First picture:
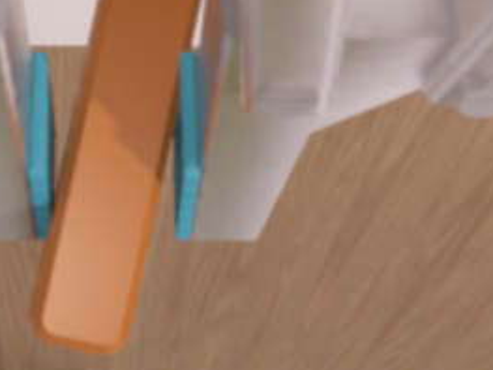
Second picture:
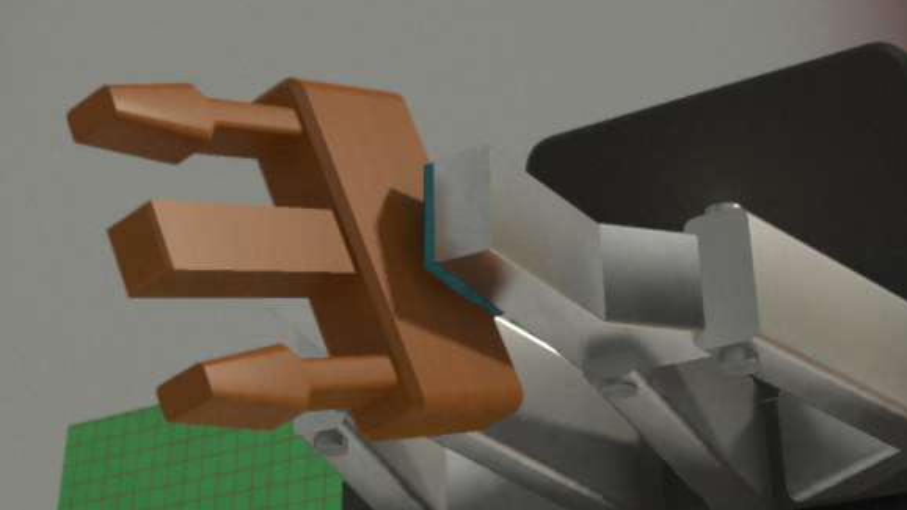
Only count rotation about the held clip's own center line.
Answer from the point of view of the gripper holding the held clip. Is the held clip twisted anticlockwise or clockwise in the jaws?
clockwise
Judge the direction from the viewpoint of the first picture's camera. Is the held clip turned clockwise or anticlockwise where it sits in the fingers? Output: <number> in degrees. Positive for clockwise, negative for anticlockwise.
12
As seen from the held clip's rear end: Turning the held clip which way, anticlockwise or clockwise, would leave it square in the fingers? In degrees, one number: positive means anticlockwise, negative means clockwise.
12
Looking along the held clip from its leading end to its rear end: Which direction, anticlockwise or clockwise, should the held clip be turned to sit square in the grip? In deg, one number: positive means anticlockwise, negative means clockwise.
-12
